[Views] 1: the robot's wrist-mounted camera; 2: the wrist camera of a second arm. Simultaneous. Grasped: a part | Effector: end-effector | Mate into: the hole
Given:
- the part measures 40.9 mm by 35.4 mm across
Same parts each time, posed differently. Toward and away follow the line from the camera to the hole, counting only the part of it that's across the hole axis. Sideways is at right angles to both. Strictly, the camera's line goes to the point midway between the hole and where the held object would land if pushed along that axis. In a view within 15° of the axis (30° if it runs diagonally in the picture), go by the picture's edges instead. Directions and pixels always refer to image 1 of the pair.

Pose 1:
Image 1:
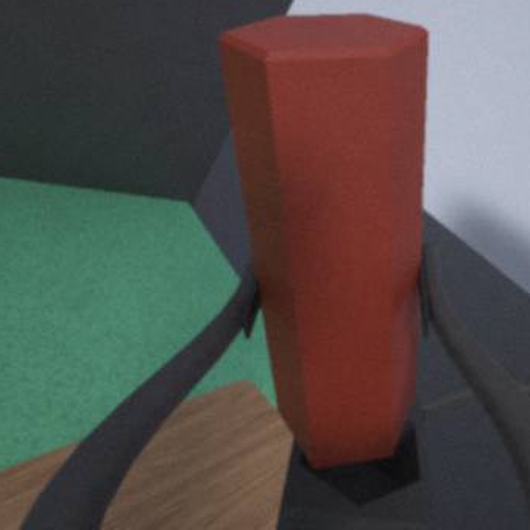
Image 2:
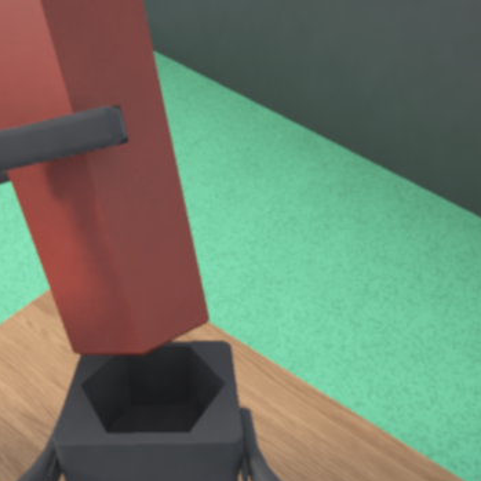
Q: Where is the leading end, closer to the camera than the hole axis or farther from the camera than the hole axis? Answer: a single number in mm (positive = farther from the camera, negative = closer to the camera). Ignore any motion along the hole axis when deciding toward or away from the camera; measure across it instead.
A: -3.3
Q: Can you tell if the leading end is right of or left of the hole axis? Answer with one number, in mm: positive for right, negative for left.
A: -6.3
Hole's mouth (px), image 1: [361, 442]

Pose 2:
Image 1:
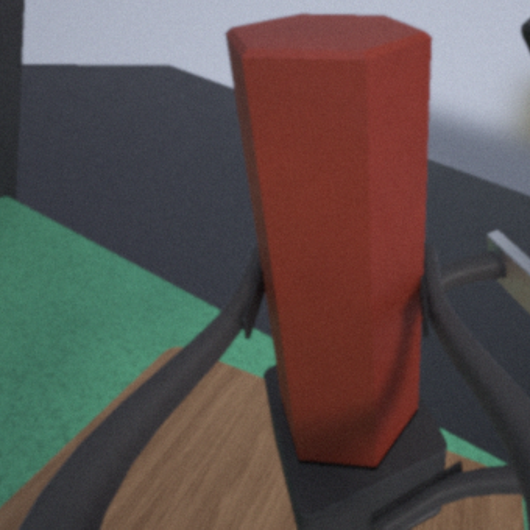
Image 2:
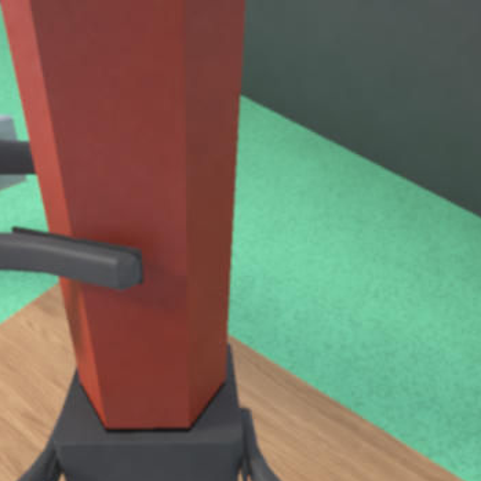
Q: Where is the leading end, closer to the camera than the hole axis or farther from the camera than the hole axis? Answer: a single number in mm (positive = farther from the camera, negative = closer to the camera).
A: 0.0
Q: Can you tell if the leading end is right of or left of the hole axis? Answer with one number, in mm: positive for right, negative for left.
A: 0.0
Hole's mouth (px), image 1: [348, 405]

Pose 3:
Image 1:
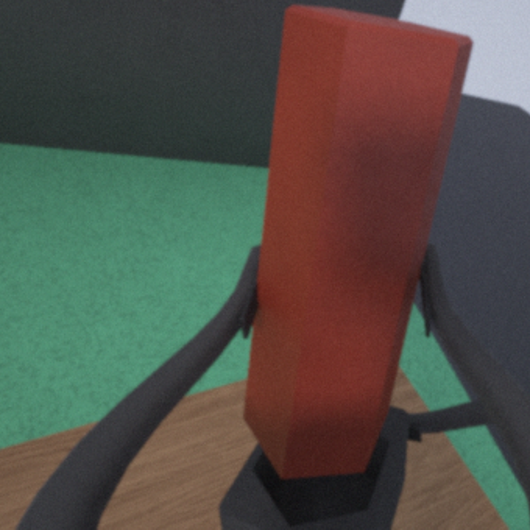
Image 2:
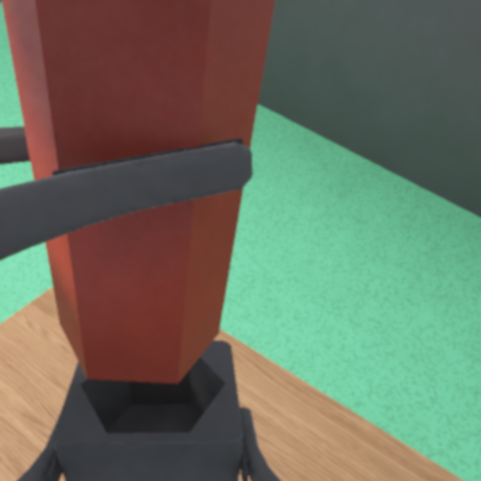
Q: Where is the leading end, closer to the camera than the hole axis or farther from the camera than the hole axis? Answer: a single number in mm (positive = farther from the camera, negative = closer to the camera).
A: -2.0
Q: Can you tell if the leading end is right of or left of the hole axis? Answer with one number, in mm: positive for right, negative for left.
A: -1.1
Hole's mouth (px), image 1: [323, 455]

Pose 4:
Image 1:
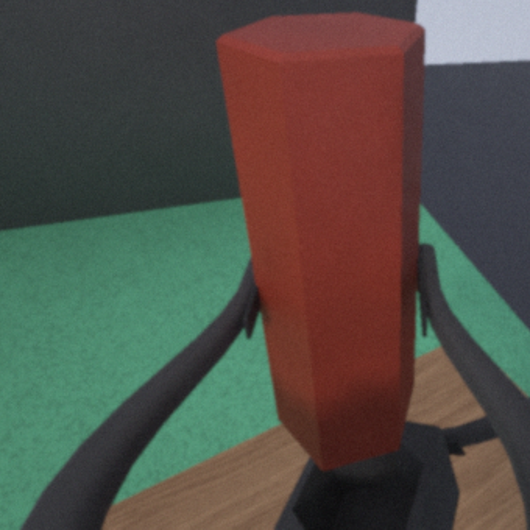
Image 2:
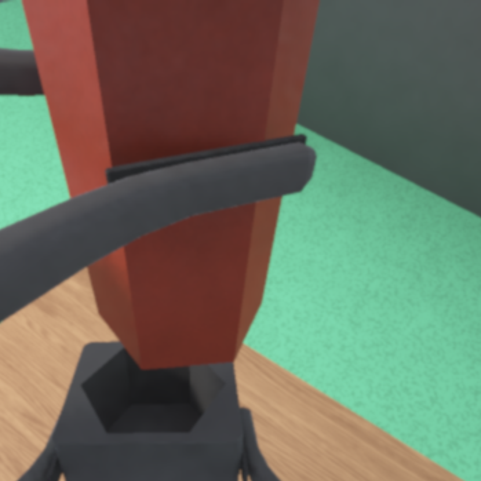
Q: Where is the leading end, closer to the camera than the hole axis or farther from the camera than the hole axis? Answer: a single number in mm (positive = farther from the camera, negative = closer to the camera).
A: 6.1
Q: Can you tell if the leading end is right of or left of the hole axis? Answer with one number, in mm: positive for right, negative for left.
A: 6.0
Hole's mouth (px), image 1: [358, 487]
